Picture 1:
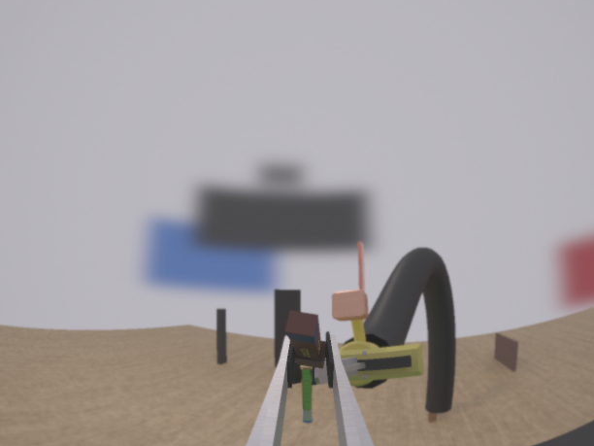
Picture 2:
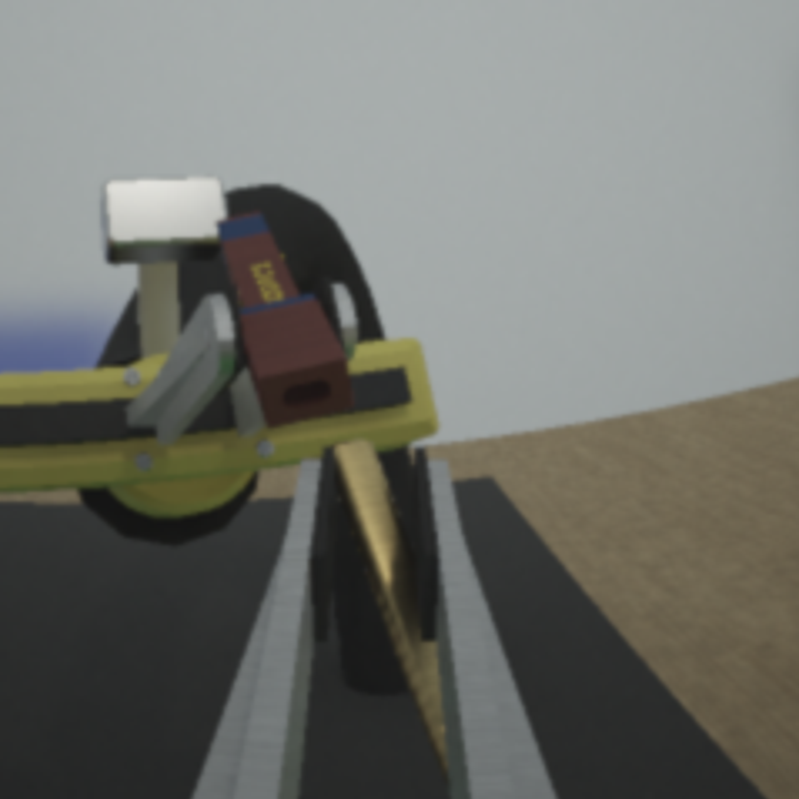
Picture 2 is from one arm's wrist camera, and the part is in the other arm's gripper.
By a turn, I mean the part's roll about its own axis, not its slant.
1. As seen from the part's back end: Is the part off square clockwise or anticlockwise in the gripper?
clockwise

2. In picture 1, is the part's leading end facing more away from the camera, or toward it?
away
